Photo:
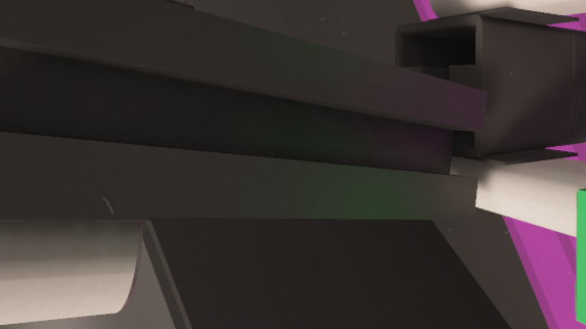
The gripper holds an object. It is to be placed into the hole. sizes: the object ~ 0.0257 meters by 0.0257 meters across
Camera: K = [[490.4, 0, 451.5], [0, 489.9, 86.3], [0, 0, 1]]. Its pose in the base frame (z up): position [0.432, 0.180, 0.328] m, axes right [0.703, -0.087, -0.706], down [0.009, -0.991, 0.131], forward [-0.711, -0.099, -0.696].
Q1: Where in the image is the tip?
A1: [441, 151]
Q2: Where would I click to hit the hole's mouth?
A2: [433, 85]
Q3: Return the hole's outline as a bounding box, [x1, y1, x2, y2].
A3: [399, 26, 474, 146]
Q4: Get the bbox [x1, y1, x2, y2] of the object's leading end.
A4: [402, 98, 484, 212]
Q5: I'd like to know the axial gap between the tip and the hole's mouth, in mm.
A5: 3
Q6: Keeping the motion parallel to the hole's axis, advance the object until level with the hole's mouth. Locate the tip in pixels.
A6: [449, 150]
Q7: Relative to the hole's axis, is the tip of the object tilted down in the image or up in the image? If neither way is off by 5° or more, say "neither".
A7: down
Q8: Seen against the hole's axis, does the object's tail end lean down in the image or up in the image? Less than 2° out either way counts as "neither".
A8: up
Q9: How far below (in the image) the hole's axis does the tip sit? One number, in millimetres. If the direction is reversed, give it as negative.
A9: +15
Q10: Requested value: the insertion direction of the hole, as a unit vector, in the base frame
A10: [0.03, -0.14, -0.99]
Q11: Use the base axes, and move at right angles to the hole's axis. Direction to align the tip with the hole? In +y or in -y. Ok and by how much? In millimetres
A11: 14 mm +y
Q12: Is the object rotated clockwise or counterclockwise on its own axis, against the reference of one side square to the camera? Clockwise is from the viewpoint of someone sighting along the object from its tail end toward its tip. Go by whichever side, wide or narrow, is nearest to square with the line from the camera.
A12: counterclockwise
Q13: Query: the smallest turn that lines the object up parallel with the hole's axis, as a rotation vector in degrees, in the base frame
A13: [11, -1, 0]
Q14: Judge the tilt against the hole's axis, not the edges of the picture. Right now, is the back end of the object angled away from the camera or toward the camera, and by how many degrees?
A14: Toward the camera, 1.9 degrees
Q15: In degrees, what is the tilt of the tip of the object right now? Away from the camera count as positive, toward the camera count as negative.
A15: +1.9°
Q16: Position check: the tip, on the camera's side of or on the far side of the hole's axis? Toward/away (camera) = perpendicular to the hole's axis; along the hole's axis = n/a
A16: camera's side
